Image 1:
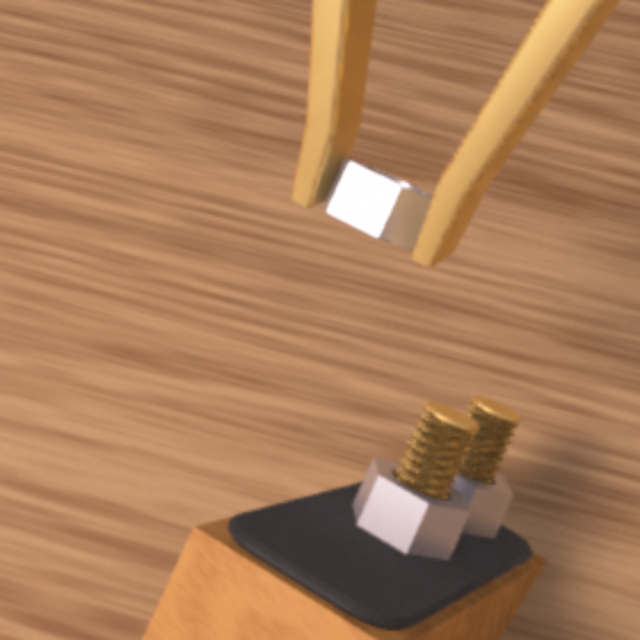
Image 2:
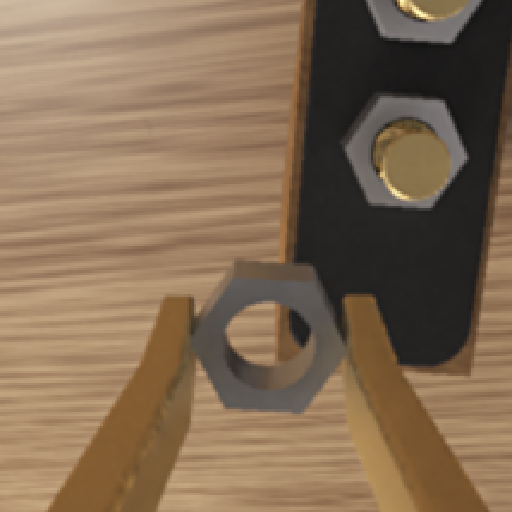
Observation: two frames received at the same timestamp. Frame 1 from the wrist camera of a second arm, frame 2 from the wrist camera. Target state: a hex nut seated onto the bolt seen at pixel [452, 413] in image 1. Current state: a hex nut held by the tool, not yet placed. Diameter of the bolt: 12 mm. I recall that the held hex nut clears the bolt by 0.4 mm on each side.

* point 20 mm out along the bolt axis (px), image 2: (434, 187)
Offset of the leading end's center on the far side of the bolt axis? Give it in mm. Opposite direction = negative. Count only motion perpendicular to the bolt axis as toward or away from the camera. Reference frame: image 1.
-12.4
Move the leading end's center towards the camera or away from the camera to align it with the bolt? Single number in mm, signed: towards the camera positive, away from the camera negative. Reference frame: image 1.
-12.4
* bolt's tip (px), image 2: (416, 166)
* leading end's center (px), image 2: (268, 324)
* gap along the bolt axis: 27.1 mm
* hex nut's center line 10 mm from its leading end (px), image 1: (394, 180)
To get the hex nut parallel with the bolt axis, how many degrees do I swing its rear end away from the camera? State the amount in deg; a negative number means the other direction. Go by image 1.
0
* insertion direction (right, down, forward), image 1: [-0.41, 0.91, -0.07]
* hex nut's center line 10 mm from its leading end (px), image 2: (268, 346)
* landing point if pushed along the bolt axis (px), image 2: (269, 277)
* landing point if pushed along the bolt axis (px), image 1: (310, 363)
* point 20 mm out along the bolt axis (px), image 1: (495, 319)
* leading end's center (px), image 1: (371, 229)
